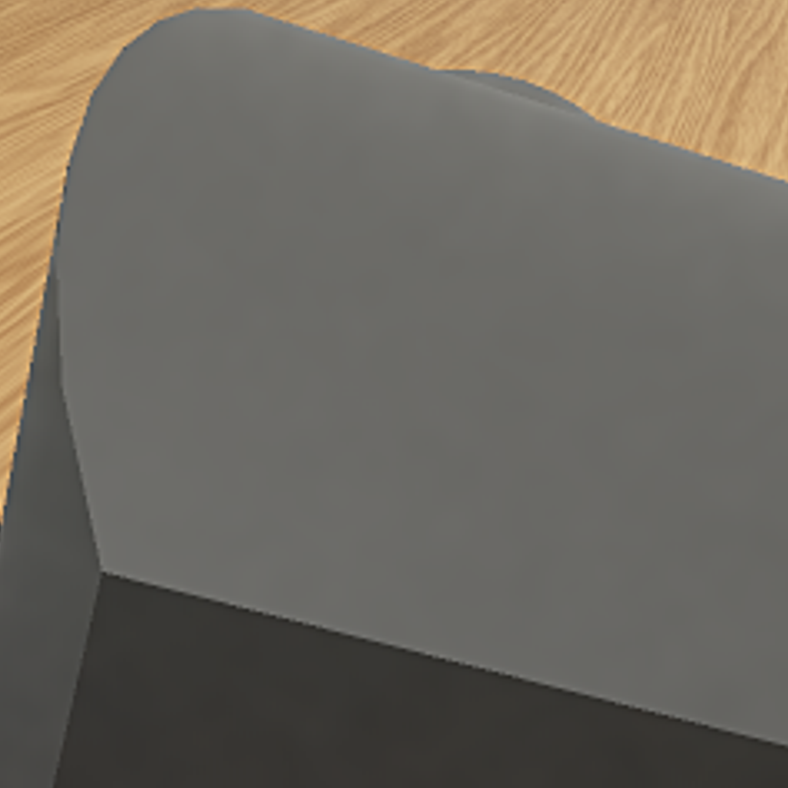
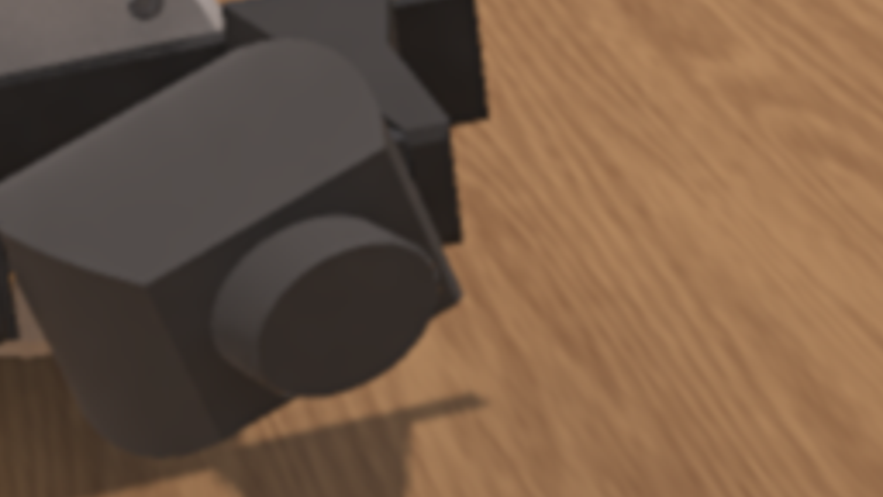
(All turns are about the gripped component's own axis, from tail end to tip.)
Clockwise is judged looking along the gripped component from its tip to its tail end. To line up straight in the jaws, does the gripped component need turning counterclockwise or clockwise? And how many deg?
Clockwise, 18°

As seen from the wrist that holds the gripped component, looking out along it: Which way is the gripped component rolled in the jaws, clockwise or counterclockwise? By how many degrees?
Clockwise, 18°
